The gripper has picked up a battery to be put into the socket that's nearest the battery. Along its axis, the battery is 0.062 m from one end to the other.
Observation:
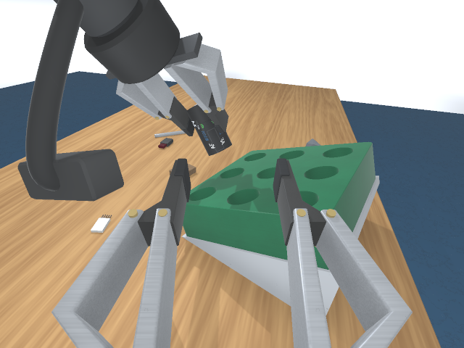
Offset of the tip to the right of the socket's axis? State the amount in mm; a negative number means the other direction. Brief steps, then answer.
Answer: Tip at (220, 150), socket at (232, 172)
Gap along the axis ≈ 32.3 mm
Pushed straight in, it lands at (227, 173)
Its miss has a component of 4.6 px to the left
Scale that way ≈ 0.77 px/mm
Offset = 4.6 / 0.77 = 6.0 mm
Answer: -6.0

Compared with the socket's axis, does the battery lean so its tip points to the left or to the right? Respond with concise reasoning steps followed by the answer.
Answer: Tip at (220, 150)
50 mm back along its center line: (202, 113)
If it were straight, that would be at (209, 110)
The difference has a component of 7.0 px to the left
At about 0.82 px/mm, that's 7.0 / 0.82 = 8.5 mm
Its back end leans asin(8.5 / 50) = 10° that way, so its tip points to the right
Answer: right
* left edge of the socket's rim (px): (219, 176)
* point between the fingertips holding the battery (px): (207, 126)
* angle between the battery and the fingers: 46°
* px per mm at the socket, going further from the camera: 0.2
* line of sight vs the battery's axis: 84°
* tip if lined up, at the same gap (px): (225, 149)
